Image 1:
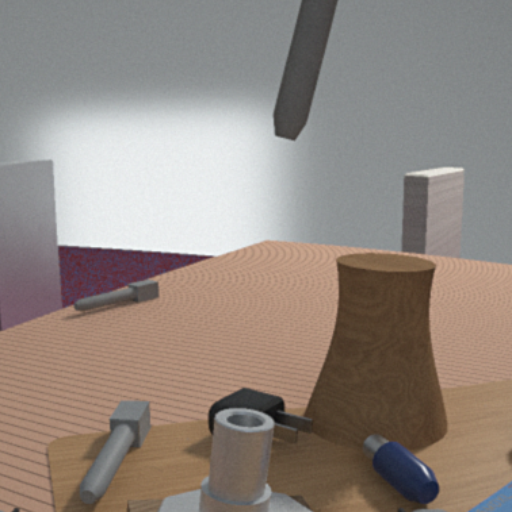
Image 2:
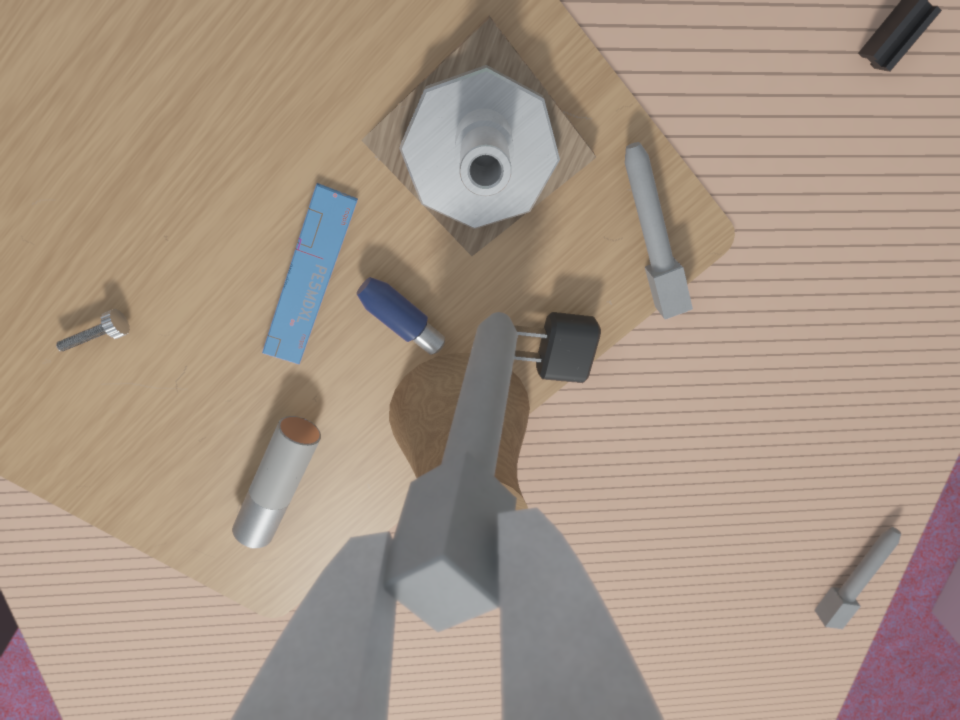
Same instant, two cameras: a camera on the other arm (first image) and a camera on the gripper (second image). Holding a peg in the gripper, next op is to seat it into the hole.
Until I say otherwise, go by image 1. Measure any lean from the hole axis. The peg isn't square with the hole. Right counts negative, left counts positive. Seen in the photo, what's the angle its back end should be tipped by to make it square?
8°
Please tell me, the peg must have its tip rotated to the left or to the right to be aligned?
To the right.
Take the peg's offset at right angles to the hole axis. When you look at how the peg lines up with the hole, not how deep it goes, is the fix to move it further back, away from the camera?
No
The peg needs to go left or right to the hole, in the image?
Left
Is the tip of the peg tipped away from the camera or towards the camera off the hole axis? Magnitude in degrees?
3° away
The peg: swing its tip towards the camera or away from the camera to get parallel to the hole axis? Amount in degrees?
3° towards
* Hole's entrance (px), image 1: [244, 419]
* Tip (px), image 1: [284, 138]
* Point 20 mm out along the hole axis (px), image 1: [252, 353]
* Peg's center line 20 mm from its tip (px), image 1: [301, 71]
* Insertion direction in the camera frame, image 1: [-0.09, 0.94, 0.32]
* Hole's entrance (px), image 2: [485, 171]
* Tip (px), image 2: [499, 322]
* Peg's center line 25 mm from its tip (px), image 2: [486, 383]
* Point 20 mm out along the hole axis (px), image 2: [486, 192]
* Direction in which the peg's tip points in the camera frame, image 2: [0.14, -0.56, 0.82]
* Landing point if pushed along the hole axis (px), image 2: [491, 201]
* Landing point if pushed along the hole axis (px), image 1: [253, 407]
